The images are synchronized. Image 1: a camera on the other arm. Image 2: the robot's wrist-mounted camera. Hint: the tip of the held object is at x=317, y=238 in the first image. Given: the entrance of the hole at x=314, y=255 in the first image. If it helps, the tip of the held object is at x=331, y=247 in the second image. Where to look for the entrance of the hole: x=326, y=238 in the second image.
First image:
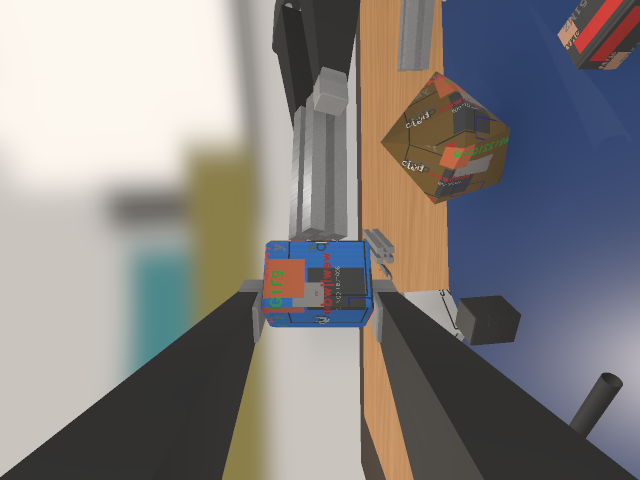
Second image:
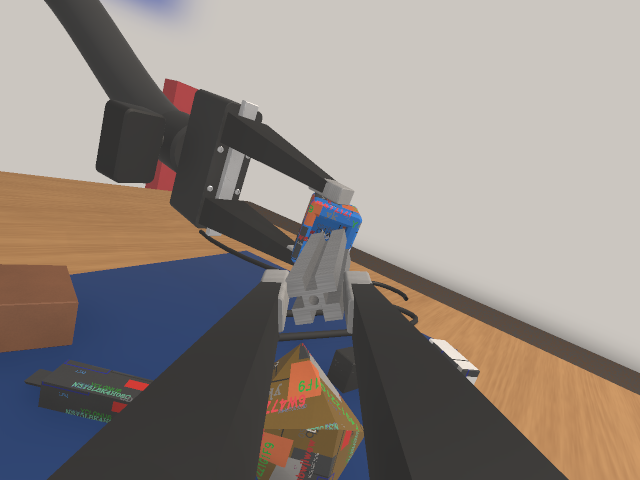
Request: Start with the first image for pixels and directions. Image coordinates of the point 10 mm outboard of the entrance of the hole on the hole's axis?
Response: x=314, y=235

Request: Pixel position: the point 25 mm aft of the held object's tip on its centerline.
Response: x=318, y=190

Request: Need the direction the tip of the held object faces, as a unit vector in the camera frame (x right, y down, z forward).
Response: [-0.02, 0.95, -0.31]

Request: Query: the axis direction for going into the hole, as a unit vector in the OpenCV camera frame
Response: [0.00, 0.90, -0.43]

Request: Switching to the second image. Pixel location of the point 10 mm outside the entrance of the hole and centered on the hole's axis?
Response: x=326, y=243

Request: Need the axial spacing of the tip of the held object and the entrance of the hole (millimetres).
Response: 10.3

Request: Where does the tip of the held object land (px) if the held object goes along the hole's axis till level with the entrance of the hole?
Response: x=330, y=241

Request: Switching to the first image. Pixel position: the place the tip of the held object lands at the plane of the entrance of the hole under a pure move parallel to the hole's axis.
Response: x=317, y=258

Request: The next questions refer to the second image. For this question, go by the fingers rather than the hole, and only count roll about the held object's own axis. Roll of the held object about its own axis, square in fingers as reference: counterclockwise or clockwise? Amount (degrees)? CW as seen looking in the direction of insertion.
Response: 13.3 deg counterclockwise

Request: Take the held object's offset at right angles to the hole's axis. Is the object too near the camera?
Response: No

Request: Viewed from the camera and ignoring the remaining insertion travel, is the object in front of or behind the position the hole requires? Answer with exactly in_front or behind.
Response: behind

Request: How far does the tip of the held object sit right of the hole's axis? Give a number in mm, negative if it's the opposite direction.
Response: 2.6

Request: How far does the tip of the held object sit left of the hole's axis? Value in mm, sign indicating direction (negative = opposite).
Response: -2.6

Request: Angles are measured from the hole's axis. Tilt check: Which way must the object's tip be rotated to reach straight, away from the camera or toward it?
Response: The tip must be rotated 2.4° toward the camera.

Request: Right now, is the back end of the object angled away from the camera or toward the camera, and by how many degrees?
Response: Toward the camera, 2.4 degrees

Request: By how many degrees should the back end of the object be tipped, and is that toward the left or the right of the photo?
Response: 7.4°, toward the right.

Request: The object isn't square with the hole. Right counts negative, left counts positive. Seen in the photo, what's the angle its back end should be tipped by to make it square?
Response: -7.4°

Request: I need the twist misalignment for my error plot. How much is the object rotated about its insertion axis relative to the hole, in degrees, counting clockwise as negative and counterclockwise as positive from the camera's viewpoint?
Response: 32.6°

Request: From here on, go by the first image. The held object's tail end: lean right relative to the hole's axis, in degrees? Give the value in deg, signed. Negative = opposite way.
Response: 1.0
